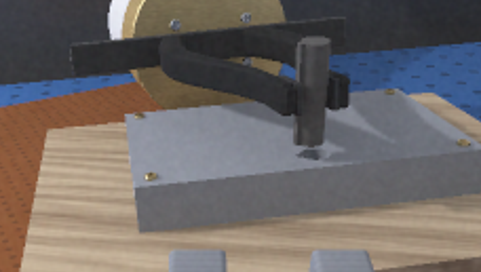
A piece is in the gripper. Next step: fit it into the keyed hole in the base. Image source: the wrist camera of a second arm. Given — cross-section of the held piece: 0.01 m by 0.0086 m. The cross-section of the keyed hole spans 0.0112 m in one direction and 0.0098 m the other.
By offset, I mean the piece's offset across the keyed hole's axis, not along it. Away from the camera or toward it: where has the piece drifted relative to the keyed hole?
Toward it
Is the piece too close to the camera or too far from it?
Too close
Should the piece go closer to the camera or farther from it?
Farther
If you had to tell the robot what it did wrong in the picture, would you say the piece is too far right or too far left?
I'd say it's too far left.
